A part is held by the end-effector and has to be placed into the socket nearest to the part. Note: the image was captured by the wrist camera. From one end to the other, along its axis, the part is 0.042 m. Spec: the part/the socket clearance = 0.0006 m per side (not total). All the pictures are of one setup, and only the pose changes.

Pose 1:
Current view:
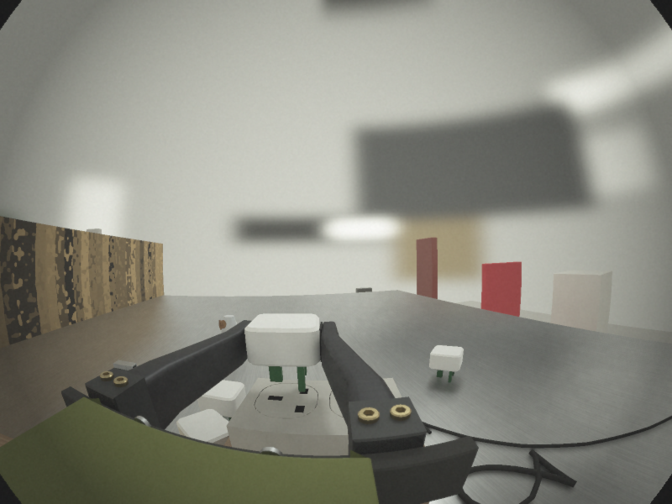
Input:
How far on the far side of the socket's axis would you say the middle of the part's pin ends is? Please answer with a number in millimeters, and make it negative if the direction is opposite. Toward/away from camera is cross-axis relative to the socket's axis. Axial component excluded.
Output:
8
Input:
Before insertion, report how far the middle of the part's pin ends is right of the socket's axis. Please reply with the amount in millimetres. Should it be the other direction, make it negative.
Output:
2
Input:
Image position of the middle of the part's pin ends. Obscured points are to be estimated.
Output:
x=288, y=381
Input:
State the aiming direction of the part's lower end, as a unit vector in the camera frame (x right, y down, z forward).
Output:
[0.02, 1.00, -0.02]

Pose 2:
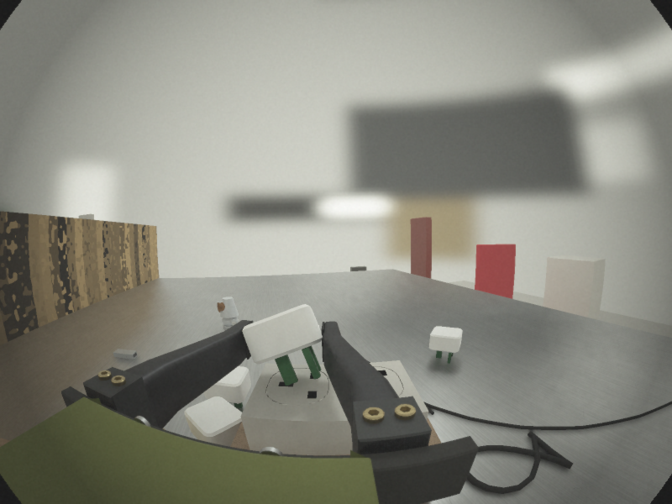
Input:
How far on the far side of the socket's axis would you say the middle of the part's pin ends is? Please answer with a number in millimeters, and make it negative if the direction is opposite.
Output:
-3
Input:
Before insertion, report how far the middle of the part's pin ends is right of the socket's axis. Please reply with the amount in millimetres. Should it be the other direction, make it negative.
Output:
4
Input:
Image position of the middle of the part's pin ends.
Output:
x=303, y=379
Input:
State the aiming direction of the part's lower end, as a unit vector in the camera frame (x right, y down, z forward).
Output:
[0.38, 0.89, -0.26]

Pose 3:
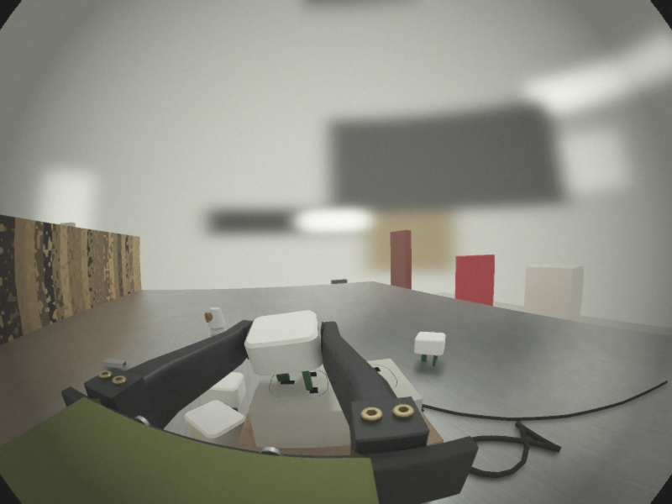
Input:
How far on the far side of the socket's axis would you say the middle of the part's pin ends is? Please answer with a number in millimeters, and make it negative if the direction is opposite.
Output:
1
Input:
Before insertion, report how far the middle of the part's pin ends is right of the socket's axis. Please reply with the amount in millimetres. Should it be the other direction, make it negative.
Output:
-2
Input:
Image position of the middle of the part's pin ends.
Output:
x=295, y=378
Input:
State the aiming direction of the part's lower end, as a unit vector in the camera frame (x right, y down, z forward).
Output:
[0.12, 0.97, 0.21]

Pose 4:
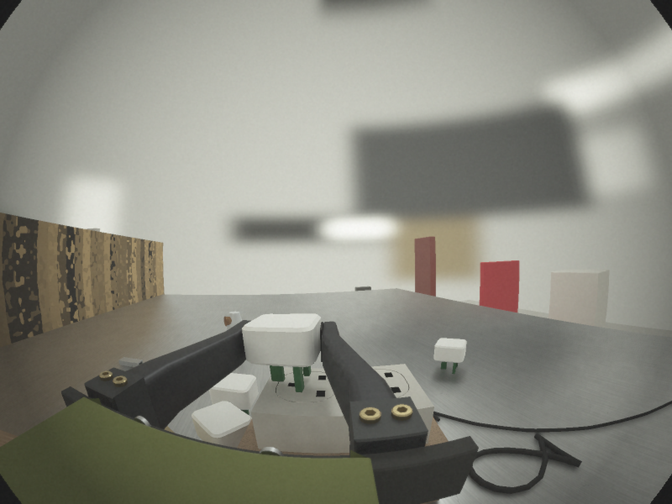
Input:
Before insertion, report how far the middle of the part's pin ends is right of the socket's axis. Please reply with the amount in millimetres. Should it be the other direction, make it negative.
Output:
-11
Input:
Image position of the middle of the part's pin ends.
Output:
x=289, y=381
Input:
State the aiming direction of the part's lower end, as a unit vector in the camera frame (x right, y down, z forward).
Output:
[0.06, 1.00, -0.03]

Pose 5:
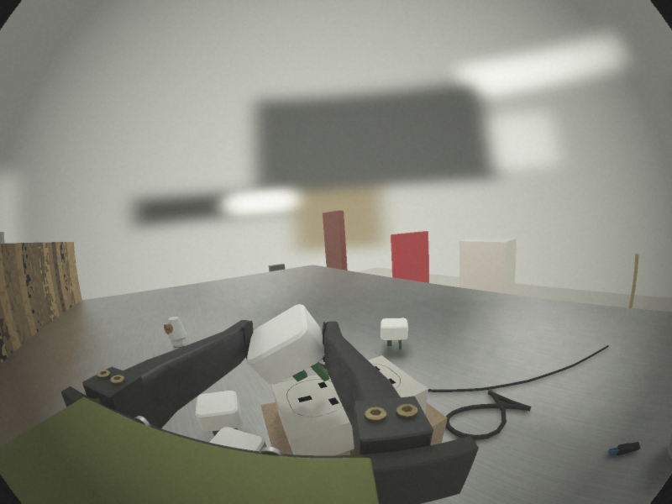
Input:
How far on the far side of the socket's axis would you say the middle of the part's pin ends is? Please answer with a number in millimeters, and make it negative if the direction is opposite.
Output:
0
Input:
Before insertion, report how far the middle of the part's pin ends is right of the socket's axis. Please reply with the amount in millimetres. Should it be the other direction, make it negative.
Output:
0
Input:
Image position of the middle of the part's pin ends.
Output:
x=312, y=373
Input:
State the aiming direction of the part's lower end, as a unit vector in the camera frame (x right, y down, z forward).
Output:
[0.49, 0.82, 0.30]
